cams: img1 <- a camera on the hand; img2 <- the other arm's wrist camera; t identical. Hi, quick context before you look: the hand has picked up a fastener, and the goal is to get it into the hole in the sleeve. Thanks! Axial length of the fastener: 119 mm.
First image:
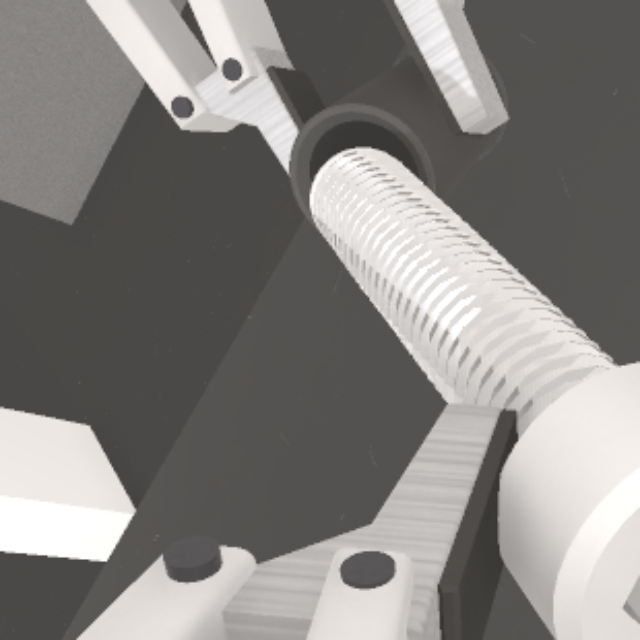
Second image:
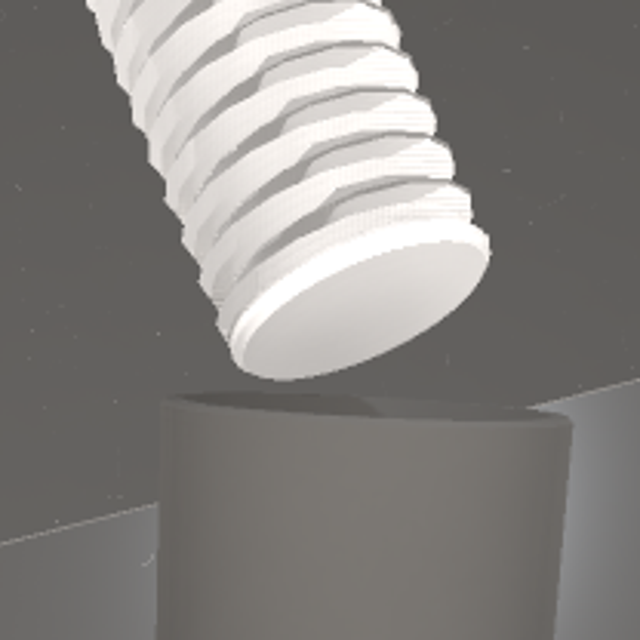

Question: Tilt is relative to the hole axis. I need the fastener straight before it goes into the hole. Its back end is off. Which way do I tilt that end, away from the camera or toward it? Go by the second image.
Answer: Toward the camera.
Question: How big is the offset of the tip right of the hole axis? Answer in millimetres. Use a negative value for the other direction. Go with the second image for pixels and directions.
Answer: -0.5
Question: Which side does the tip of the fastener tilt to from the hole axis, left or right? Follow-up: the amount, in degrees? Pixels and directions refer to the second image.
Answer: Right, 25°
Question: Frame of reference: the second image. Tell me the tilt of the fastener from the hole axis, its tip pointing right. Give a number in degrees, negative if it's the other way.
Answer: 25
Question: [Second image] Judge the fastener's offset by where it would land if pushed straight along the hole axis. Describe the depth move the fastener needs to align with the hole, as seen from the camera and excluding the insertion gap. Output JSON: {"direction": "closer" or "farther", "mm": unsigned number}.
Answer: {"direction": "closer", "mm": 2.2}
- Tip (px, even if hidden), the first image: [360, 198]
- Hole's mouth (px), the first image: [361, 181]
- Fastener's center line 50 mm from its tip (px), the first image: [456, 304]
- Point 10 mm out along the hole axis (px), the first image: [345, 195]
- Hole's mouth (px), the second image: [366, 405]
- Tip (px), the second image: [364, 314]
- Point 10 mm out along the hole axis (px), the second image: [374, 254]
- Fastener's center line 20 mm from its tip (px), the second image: [260, 63]
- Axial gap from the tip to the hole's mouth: 6.1 mm
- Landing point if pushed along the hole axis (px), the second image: [359, 403]
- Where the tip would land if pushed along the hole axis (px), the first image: [370, 189]
